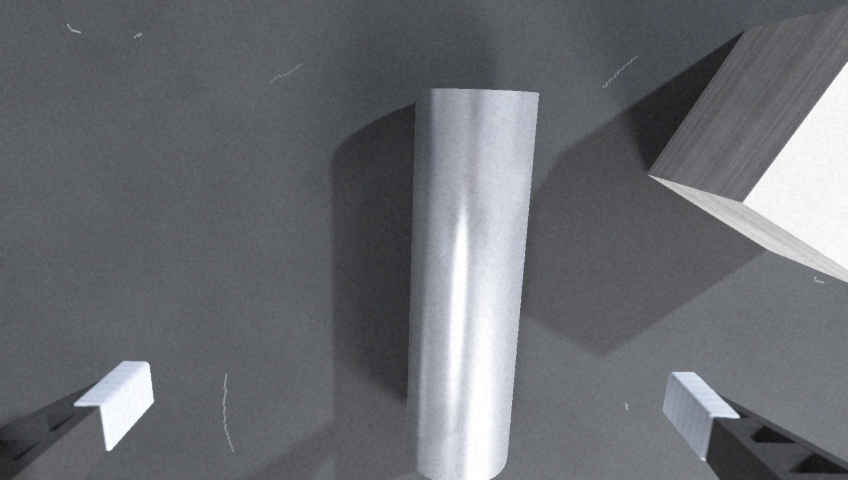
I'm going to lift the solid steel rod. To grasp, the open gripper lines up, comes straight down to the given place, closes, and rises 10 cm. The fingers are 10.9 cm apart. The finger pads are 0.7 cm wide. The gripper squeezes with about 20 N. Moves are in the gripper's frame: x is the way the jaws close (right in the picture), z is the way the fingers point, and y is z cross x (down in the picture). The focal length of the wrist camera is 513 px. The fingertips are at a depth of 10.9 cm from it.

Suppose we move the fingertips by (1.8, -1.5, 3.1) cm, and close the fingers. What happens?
The fingers miss it, and close on air.

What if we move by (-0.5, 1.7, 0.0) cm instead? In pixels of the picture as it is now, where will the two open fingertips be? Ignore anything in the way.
(136, 450) and (629, 458)

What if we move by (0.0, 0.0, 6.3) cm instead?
(248, 282) and (576, 289)

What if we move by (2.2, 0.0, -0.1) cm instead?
(257, 385) and (768, 395)
